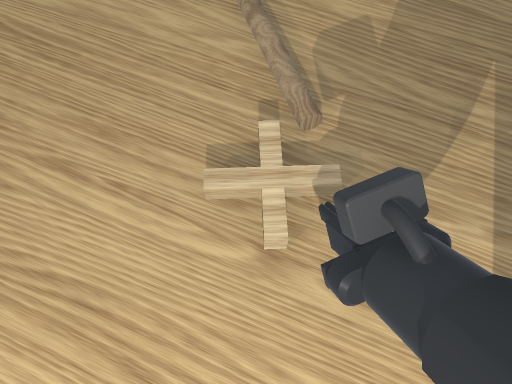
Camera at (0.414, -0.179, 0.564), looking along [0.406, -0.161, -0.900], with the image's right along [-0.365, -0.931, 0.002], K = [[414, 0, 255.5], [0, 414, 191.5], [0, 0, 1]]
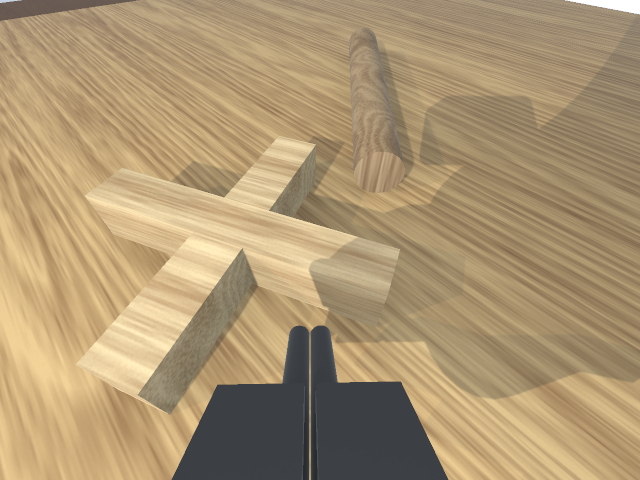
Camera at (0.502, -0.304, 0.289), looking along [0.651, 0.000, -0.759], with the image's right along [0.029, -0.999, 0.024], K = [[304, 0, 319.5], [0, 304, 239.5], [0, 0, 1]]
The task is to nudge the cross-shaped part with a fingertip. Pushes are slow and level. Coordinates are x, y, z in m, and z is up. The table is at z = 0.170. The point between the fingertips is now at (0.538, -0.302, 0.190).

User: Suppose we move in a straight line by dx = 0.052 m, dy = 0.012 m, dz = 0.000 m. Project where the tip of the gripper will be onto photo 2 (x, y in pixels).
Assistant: (288, 231)

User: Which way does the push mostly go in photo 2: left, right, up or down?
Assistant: up

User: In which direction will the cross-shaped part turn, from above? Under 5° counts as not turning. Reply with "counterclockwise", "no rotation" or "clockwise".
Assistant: counterclockwise

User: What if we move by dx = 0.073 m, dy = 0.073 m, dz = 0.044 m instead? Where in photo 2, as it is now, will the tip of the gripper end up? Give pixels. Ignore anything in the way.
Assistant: (121, 102)

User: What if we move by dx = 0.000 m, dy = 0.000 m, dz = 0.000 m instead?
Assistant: (309, 353)

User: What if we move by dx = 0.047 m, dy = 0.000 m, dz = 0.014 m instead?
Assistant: (316, 216)

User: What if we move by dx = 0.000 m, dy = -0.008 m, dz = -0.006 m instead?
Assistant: (334, 358)

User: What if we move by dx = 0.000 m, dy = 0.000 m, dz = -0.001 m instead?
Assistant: (309, 352)
